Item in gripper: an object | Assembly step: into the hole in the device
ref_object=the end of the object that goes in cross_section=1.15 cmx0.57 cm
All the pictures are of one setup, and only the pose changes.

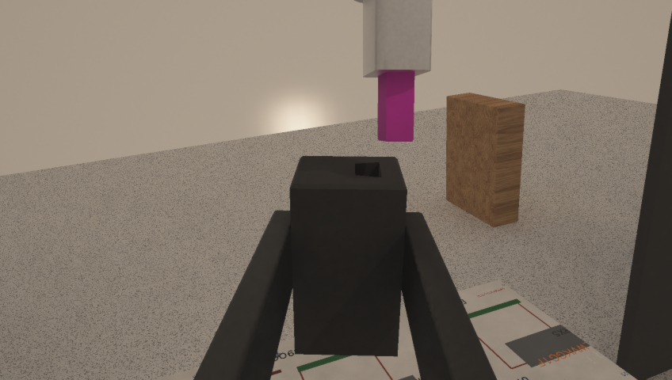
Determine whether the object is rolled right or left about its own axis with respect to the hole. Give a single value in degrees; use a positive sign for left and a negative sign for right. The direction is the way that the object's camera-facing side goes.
-8.7
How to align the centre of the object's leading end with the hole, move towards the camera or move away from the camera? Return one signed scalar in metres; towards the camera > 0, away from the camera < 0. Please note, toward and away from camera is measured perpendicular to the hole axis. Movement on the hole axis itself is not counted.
-0.0054
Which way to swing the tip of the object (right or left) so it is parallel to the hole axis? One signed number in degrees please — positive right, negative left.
-1.7
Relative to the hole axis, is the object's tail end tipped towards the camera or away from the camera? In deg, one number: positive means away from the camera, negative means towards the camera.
+12.3
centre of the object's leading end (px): [394, 140]
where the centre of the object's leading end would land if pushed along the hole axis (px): [392, 177]

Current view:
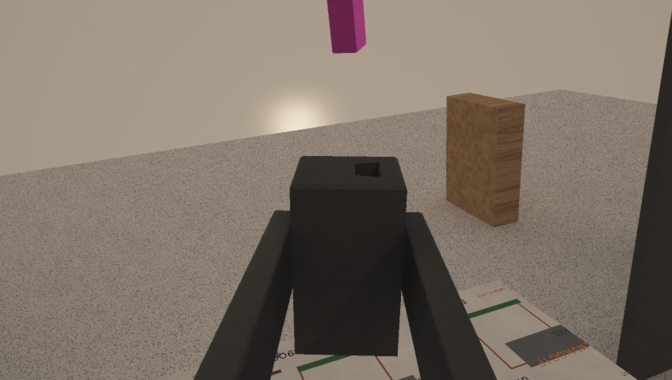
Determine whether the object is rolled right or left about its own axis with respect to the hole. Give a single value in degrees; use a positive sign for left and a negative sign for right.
+12.0
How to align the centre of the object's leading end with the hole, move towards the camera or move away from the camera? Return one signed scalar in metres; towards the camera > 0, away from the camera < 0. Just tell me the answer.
+0.0003
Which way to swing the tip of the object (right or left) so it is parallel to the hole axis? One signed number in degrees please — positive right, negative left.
-5.9
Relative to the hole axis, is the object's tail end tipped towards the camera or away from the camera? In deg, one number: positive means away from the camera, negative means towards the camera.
-4.5
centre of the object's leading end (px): [349, 49]
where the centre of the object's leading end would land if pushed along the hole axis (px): [347, 168]

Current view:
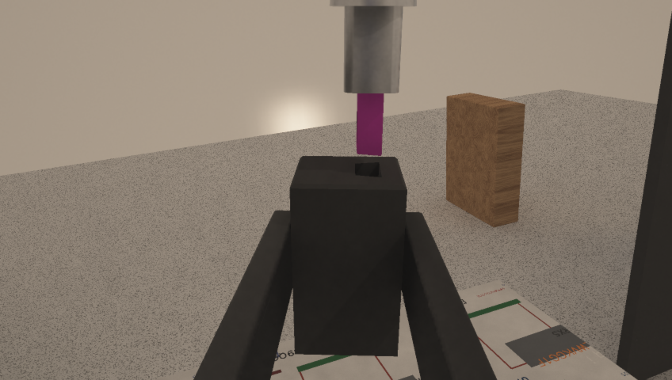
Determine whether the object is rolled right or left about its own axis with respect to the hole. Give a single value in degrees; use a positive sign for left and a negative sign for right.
0.0
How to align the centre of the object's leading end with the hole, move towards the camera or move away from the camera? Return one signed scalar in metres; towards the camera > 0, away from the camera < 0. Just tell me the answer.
0.0000
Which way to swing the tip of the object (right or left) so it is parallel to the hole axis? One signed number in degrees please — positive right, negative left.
0.0
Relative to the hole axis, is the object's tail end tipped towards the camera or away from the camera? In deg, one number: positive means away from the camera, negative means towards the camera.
0.0
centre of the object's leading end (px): [368, 149]
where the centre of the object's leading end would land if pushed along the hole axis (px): [367, 169]

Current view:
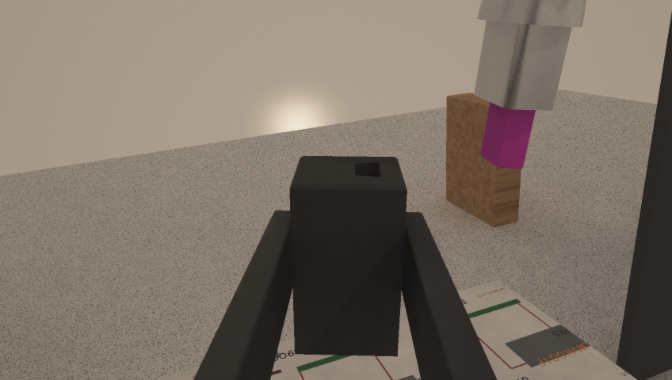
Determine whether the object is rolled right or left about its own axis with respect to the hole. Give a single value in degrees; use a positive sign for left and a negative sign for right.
-12.9
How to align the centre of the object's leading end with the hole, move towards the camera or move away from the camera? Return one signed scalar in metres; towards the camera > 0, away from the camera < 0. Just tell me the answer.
+0.0074
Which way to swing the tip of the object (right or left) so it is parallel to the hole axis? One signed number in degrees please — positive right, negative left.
+3.6
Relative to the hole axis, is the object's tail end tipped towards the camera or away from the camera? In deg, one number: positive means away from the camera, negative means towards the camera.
-0.7
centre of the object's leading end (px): [499, 161]
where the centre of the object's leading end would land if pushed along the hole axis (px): [498, 168]

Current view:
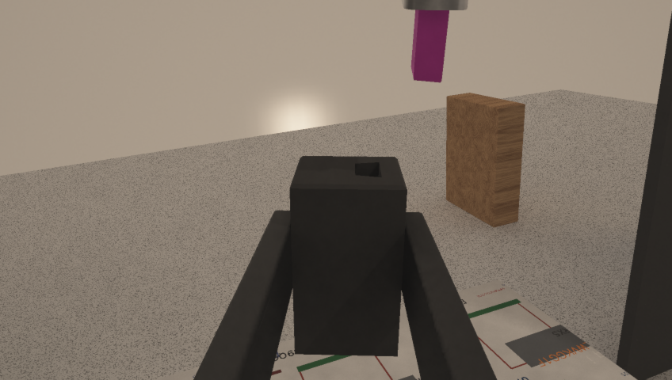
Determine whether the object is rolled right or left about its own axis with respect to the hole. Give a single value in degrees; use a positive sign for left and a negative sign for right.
+2.8
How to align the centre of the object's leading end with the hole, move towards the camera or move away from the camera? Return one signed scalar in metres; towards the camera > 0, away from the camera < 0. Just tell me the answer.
-0.0035
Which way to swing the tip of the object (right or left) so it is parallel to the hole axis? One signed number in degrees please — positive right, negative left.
+0.9
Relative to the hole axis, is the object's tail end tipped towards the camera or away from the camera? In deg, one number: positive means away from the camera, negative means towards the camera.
-9.3
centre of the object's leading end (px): [425, 74]
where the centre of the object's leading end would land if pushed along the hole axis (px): [418, 176]

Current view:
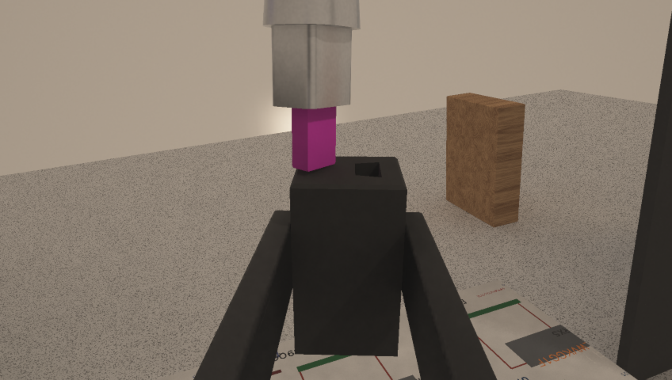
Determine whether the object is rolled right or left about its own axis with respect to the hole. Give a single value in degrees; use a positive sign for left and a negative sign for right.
+31.9
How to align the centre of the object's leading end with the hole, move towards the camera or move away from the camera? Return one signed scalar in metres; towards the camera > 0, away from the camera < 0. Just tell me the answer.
+0.0002
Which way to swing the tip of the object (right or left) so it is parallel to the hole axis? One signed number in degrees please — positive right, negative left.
+0.5
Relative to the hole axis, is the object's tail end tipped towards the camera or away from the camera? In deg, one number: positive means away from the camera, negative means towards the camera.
+5.5
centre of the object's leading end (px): [312, 166]
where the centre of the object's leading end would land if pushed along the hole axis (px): [312, 168]

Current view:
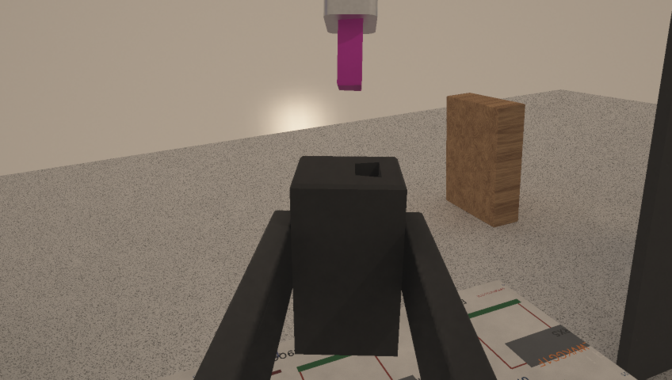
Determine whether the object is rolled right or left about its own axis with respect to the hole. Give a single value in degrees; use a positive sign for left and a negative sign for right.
+1.4
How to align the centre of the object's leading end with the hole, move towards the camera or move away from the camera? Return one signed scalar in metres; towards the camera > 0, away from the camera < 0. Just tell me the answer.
+0.0041
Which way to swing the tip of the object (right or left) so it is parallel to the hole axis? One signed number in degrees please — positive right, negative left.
0.0
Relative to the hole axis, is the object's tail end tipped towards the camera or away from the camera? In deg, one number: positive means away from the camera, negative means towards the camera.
+15.7
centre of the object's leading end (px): [349, 88]
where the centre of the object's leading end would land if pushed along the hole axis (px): [348, 163]

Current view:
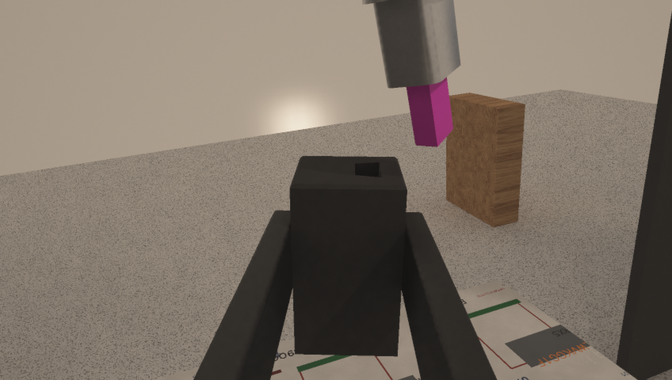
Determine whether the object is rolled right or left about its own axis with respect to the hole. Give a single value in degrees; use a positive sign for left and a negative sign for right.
+28.3
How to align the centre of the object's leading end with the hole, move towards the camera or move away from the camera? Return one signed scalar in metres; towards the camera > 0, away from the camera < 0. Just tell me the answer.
-0.0011
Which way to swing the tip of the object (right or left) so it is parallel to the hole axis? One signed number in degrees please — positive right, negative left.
-11.9
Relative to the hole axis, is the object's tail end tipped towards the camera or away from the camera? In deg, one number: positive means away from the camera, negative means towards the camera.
-4.5
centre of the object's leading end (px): [433, 138]
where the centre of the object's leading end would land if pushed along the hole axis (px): [431, 173]
